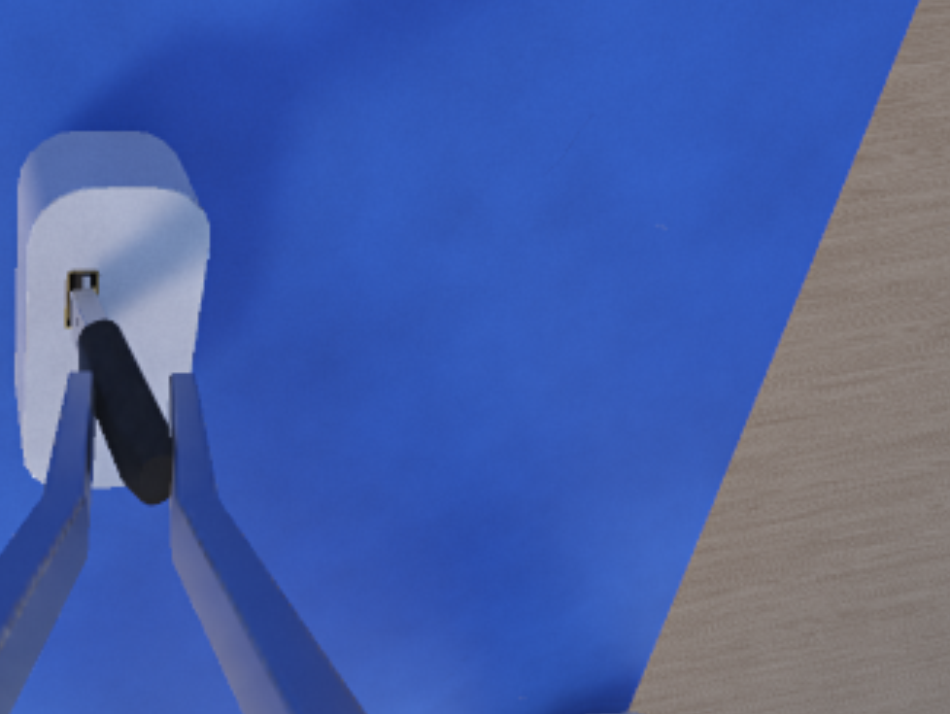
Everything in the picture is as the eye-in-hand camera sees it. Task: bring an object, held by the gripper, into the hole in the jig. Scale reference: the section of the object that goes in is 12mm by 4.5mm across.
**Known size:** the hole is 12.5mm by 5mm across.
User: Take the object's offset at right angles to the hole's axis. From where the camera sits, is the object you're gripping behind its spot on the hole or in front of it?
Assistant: Behind

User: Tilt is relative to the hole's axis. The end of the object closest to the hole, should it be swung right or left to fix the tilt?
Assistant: It should be swung right.

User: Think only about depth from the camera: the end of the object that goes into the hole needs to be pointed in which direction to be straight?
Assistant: Away from the camera

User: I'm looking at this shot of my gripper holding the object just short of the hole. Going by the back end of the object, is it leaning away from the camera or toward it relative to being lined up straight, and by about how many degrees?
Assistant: Away from the camera, 2°

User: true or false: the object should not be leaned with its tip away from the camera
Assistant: false
